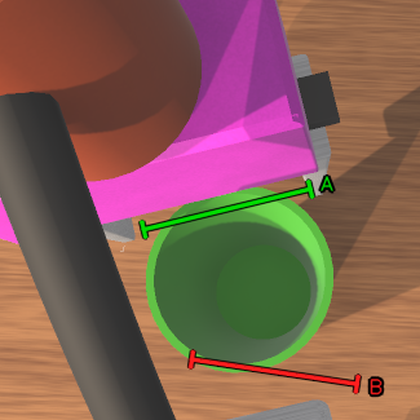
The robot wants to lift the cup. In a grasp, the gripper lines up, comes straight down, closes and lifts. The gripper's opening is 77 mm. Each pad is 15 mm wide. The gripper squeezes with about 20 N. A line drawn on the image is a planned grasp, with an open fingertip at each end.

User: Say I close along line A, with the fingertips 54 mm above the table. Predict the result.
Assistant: It slips out as the fingers close.
